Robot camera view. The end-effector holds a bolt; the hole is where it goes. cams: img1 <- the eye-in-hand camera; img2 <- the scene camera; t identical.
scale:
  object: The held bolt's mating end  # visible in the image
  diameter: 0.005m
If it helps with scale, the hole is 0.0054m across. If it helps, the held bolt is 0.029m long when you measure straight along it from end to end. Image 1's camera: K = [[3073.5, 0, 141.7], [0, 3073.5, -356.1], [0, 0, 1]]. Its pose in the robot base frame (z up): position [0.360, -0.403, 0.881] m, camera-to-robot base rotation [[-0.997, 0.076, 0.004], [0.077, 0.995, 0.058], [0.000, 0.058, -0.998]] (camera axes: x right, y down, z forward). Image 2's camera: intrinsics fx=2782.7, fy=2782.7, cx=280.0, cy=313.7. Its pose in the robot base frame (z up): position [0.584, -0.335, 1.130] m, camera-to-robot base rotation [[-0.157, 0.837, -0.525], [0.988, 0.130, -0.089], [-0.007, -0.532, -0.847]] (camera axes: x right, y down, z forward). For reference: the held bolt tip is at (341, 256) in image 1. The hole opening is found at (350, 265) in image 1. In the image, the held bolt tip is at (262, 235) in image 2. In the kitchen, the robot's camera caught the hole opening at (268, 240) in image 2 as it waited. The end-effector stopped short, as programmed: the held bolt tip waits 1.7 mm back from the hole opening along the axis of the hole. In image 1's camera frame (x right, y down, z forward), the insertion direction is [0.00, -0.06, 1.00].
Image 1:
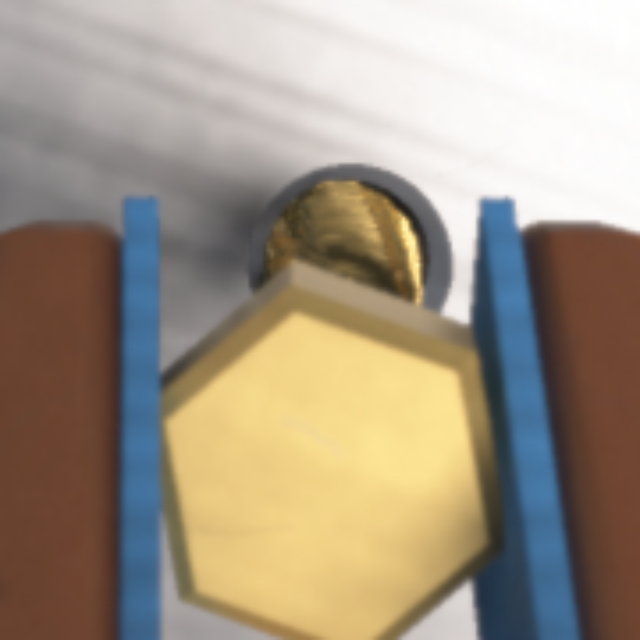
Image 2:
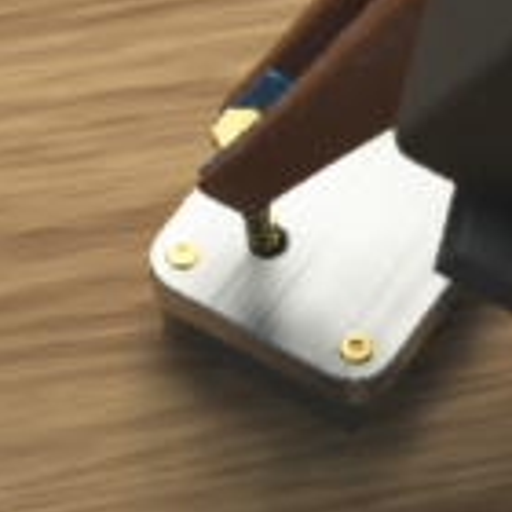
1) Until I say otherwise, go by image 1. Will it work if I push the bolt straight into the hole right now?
No. Swing the bolt's tail end 4° to the right and 5° toward the bottom of the picture, pivoting on its tip. Shift the bolt 1 mm toward the bottom of the picture. Then push it straight in.
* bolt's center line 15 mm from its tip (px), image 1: (335, 352)
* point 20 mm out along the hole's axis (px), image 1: (401, 461)
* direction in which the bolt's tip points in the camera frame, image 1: [0.08, 0.02, 1.00]
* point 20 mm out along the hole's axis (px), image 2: (266, 163)
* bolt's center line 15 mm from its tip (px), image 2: (251, 183)
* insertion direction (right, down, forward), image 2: [0.01, 0.53, 0.85]
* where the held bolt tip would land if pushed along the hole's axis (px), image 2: (262, 241)
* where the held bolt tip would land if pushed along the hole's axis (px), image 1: (338, 242)
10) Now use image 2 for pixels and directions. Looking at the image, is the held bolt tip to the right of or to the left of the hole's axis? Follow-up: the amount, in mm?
1 mm left
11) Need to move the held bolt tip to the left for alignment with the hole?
no
